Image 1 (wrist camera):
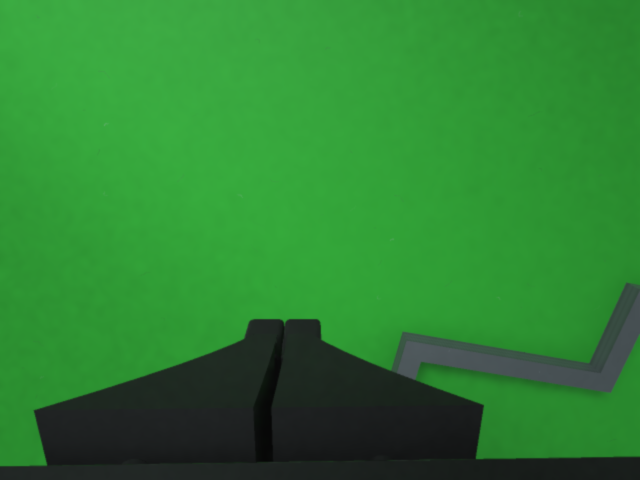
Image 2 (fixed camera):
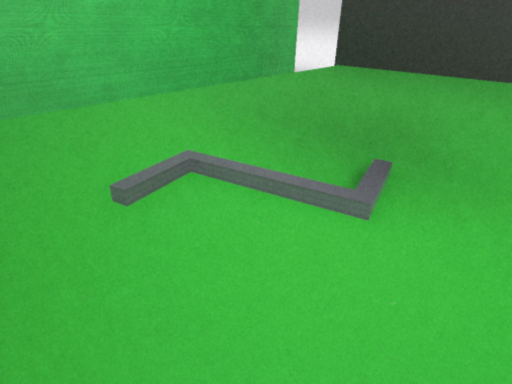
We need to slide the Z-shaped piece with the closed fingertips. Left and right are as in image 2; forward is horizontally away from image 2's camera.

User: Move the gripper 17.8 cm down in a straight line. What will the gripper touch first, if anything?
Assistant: The table
